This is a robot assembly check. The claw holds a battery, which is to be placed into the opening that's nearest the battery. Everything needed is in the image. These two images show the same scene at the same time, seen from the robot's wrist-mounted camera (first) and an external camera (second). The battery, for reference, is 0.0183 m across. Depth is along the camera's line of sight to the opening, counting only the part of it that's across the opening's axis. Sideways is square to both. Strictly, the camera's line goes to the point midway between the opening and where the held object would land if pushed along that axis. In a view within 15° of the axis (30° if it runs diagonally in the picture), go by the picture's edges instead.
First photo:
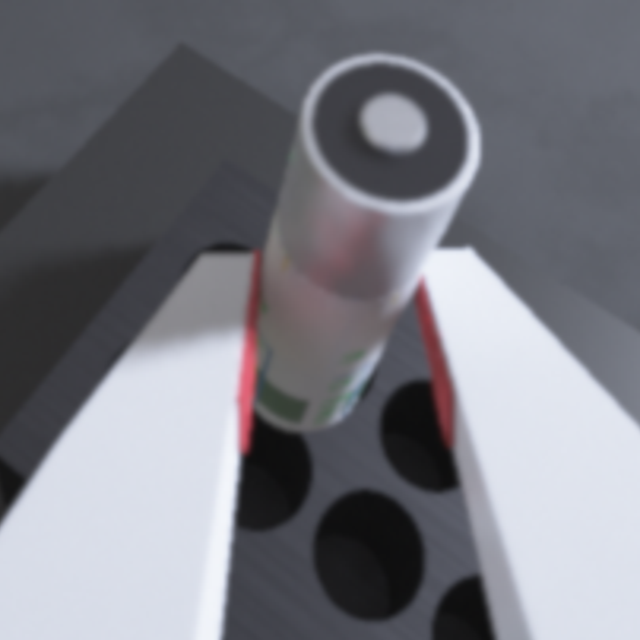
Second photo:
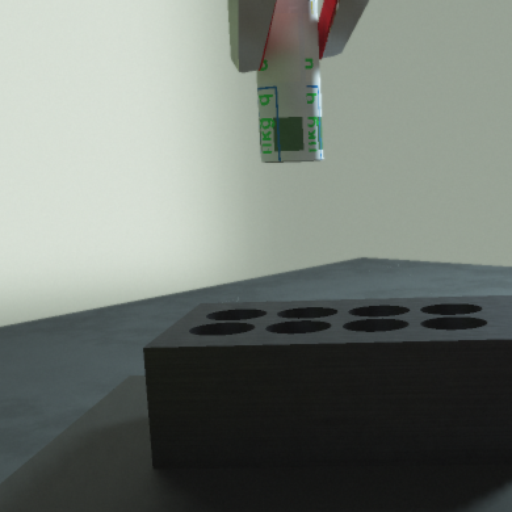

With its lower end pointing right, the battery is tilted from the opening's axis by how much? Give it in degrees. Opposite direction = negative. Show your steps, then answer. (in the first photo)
Lower end at [300, 364]
50 mm back along its center line: [364, 199]
If it were straight, that would be at [362, 199]
The difference has a component of 1.3 px right
At about 9.09 px/mm, that's 1.3 / 9.09 = 0.1 mm
Its back end leans asin(0.1 / 50) = 0° that way
Answer: 0
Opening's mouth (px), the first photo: [258, 468]
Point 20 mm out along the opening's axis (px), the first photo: [271, 432]
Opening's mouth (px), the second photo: [298, 326]
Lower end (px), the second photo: [292, 161]
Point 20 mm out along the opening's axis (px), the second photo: [295, 261]
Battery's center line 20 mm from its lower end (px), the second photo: [289, 91]
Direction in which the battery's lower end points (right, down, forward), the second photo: [0.04, 0.98, 0.18]
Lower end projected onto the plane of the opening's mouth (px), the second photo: [300, 326]
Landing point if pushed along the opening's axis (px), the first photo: [263, 466]
